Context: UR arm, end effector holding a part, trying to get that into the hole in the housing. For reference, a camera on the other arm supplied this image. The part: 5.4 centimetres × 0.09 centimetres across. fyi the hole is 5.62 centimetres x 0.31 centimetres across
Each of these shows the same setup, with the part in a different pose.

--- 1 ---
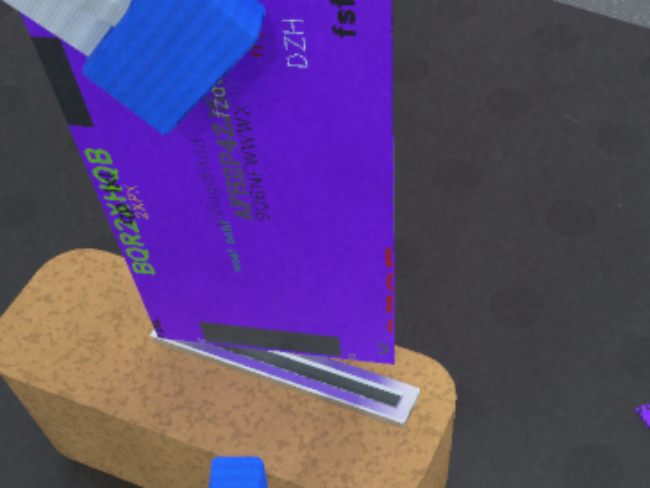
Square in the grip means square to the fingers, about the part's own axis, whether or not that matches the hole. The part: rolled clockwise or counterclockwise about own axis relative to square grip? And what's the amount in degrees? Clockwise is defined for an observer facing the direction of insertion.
Clockwise, 3°

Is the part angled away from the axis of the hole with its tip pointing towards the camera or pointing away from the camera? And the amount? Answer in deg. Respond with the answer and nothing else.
0°

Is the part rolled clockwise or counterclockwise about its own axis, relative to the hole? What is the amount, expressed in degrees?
Counterclockwise, 14°

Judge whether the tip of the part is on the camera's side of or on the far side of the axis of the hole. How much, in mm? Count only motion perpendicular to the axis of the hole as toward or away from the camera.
Far side, 3 mm

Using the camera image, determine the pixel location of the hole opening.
(281, 360)

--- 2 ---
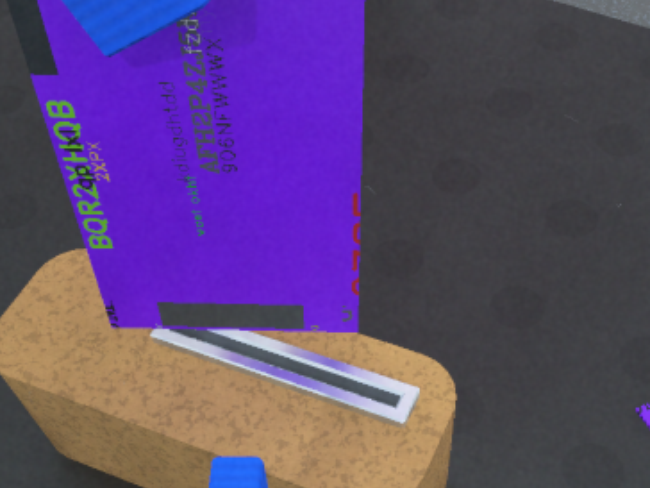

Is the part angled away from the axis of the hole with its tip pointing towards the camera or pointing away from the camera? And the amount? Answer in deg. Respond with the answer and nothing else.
Towards, 6°

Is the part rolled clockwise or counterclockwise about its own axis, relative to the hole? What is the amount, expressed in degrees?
Counterclockwise, 23°

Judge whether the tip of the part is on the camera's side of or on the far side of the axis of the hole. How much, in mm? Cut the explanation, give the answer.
Far side, 7 mm

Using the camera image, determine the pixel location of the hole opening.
(281, 360)

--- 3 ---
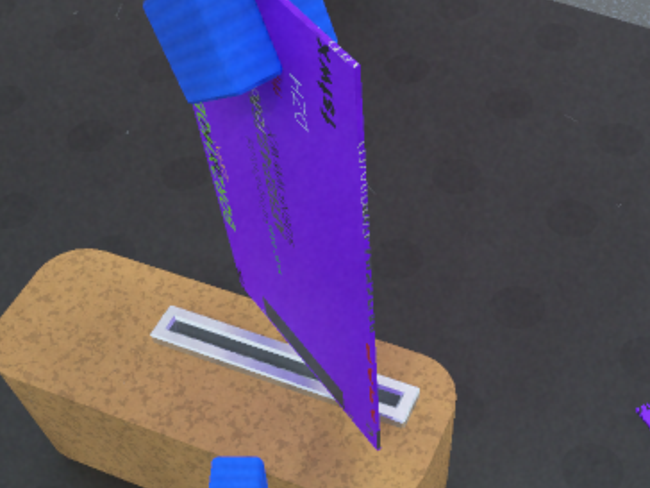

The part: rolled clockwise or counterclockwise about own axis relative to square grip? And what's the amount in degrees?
0°

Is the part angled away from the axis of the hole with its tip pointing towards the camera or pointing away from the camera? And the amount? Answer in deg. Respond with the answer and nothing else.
Away, 1°

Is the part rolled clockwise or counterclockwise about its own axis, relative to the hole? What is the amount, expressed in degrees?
Clockwise, 32°

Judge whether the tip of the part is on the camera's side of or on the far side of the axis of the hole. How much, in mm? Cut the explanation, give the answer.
Camera's side, 4 mm

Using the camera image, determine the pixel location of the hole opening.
(281, 360)

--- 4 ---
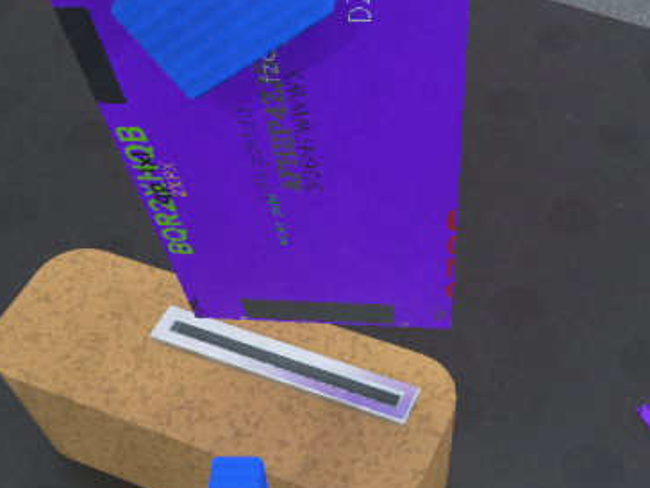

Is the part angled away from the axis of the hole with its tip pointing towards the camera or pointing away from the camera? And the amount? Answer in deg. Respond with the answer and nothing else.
Away, 5°

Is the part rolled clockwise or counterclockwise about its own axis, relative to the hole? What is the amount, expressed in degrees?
Counterclockwise, 18°

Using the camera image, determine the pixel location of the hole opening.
(281, 360)
